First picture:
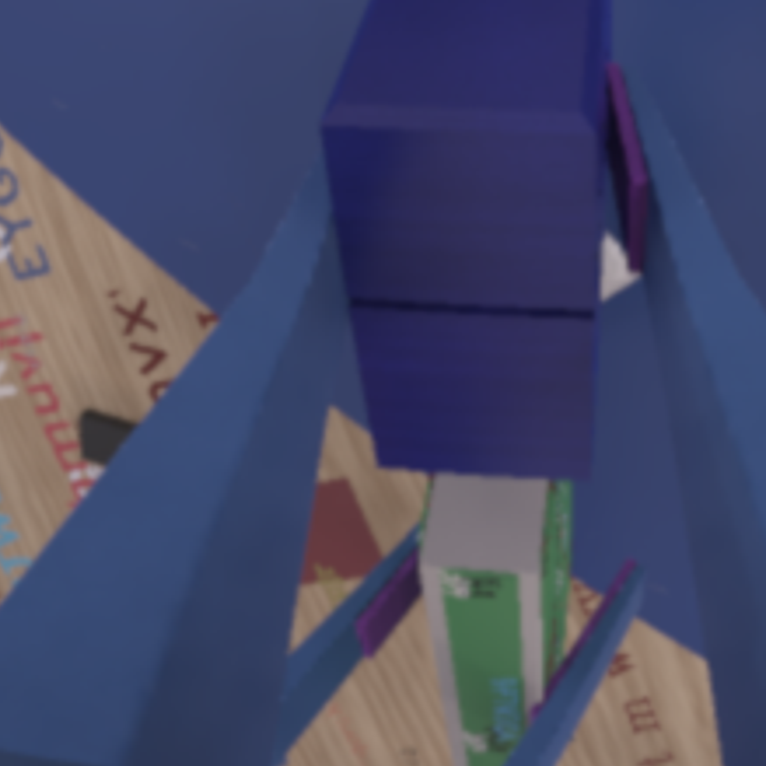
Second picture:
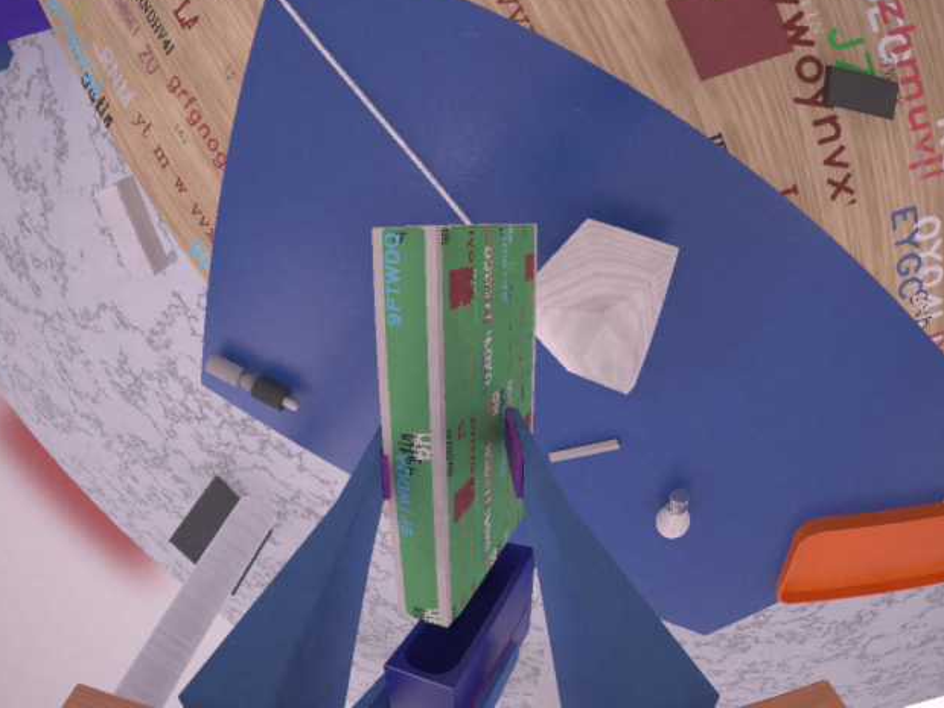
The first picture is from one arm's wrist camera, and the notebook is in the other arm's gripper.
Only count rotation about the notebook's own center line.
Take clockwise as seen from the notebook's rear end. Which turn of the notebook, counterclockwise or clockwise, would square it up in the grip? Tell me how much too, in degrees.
24.7 degrees counterclockwise
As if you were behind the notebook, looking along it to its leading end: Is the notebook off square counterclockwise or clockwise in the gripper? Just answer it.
Clockwise
